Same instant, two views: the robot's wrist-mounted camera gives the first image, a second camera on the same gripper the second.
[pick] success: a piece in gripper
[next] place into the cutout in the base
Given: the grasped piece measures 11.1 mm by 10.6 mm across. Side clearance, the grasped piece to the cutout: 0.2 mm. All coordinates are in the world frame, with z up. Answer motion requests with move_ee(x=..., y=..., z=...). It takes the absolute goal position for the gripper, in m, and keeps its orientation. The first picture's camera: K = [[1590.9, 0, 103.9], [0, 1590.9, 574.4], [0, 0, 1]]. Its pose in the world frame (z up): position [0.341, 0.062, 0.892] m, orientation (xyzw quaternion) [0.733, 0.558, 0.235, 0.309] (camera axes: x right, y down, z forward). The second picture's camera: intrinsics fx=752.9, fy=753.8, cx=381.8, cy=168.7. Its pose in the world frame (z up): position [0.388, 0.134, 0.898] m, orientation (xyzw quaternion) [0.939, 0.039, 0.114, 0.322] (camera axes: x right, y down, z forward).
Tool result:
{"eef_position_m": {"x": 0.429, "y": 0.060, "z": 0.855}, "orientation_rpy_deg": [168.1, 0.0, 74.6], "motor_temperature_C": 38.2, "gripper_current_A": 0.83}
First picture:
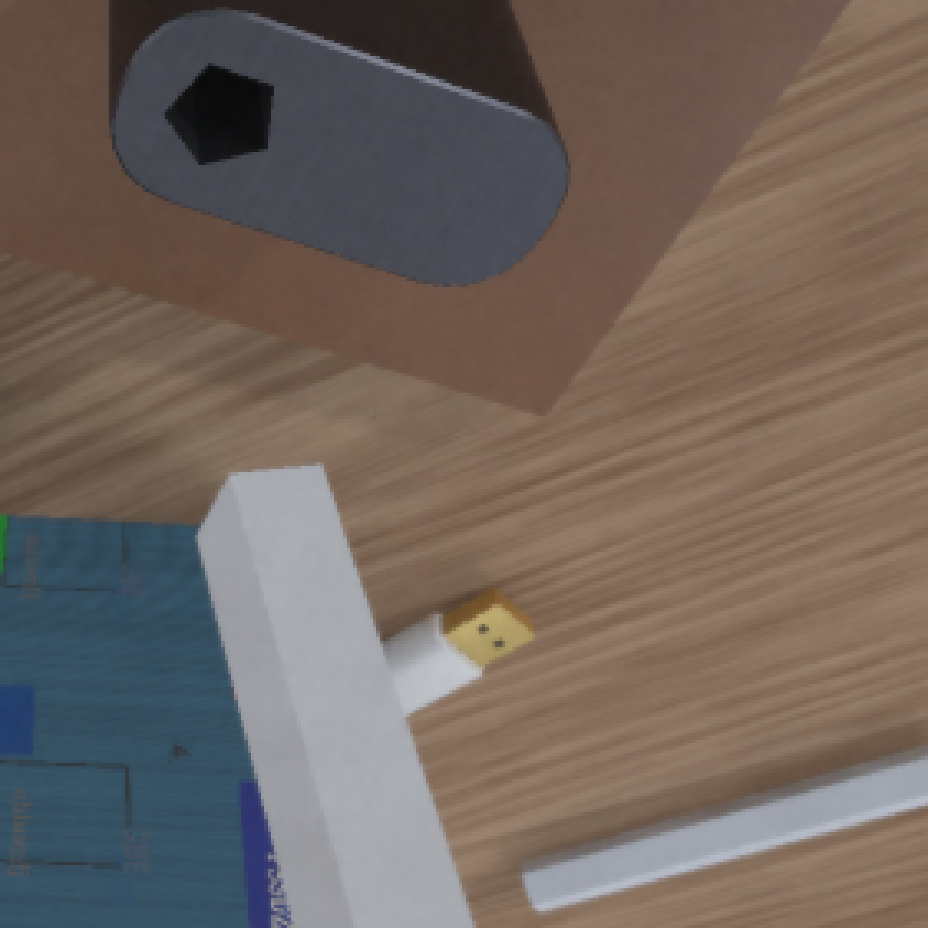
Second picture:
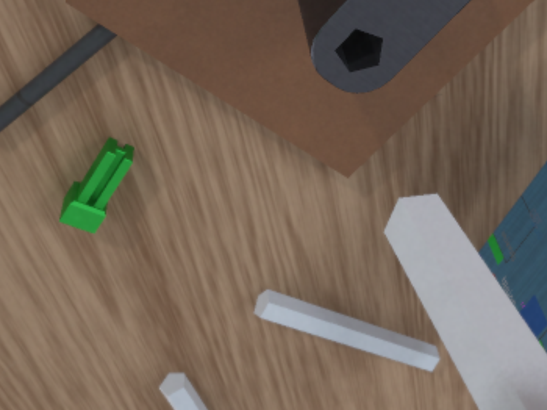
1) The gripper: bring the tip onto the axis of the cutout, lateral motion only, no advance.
move_ee(x=0.430, y=0.059, z=0.855)

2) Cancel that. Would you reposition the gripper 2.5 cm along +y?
move_ee(x=0.429, y=0.085, z=0.855)
